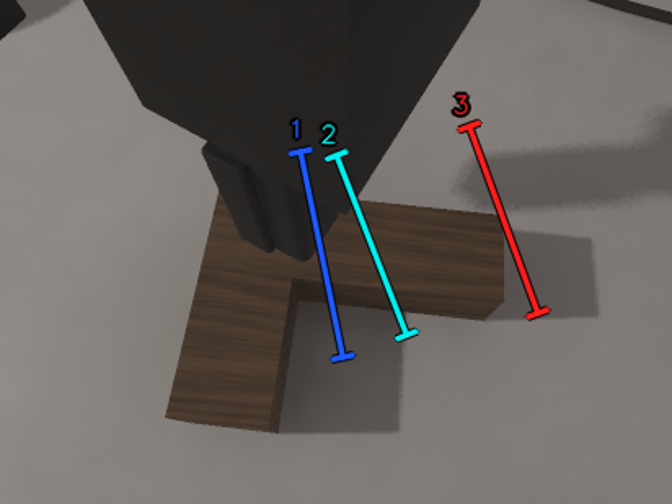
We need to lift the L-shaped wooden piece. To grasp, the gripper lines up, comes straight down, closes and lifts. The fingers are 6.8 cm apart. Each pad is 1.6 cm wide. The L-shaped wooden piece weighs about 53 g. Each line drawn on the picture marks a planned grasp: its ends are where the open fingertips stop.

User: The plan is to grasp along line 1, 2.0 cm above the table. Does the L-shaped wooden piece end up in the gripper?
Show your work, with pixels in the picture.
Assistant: Open fingertips: (300, 151) and (342, 357)
Way in: clear.
The fingers overlap it by 0.5 cm from their tips.
Width at the pads: 3.3 cm
Once gripped, the pads press on it about 10° from head-on.
Weight: about 53 g
Center of mass: (320, 283), 1.1 cm horizontally from the middle of where it's gripped
The pads can hold that.
Answer: Yes.
